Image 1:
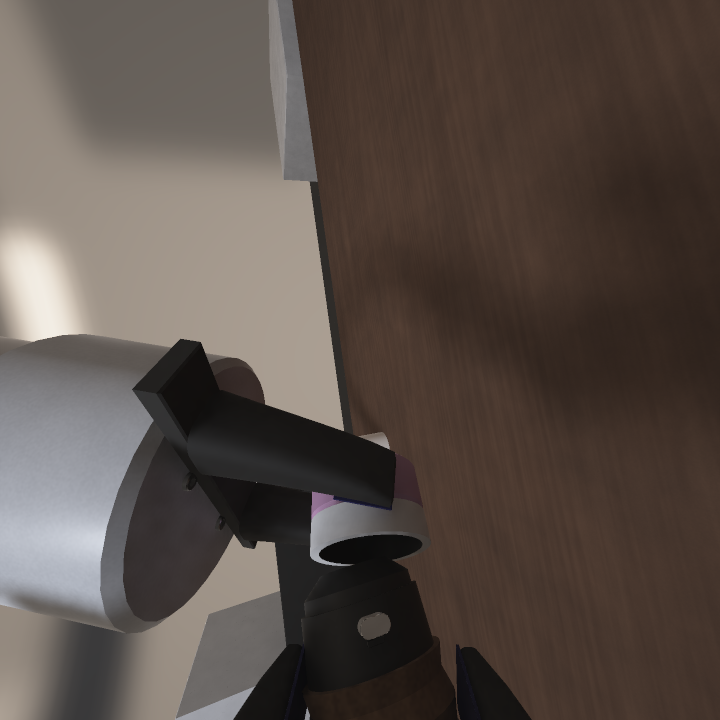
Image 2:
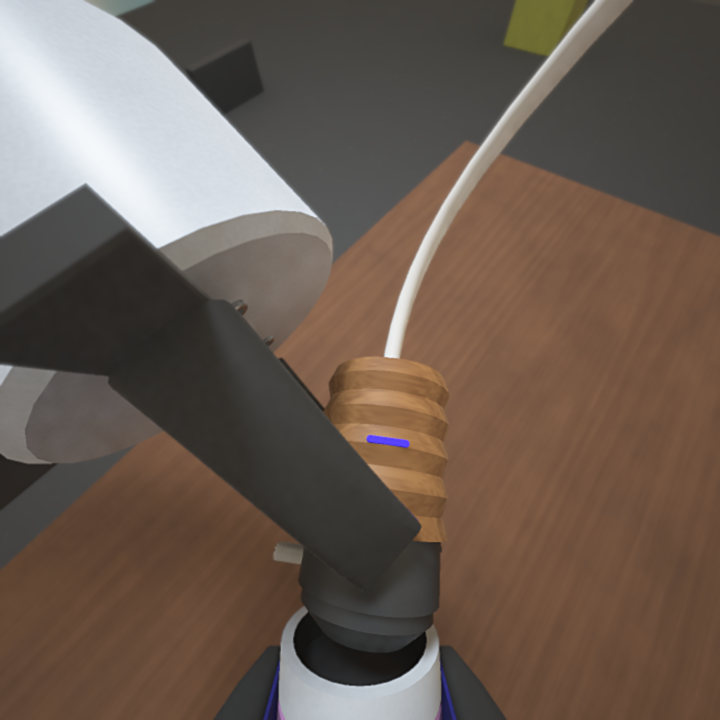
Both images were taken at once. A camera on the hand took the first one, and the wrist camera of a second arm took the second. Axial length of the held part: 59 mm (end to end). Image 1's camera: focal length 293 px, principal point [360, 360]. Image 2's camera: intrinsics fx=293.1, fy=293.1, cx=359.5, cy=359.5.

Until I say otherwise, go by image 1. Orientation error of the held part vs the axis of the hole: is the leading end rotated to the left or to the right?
left
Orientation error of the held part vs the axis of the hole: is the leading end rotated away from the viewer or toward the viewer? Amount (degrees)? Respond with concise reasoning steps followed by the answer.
If it were straight, the held part would be seen about 79° from end-on
It's seen about 88° from end-on
Its tail end leans 88 - 79 = 9° away from the viewer, so its leading end points toward the viewer
=> toward, 9 degrees
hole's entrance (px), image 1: [371, 551]
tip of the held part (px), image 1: [353, 566]
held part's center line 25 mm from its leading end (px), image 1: [378, 689]
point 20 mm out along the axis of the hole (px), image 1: [379, 643]
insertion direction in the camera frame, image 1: [-0.08, -0.69, 0.72]
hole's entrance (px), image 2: [359, 630]
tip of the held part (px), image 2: [363, 629]
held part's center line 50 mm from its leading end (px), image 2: [385, 408]
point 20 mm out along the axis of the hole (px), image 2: [359, 536]
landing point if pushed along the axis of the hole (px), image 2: [363, 647]
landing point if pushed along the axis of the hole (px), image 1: [352, 553]
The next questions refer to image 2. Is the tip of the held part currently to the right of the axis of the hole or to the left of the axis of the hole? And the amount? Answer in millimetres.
right, 0.8 mm
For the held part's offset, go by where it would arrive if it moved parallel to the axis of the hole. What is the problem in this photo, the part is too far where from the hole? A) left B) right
B
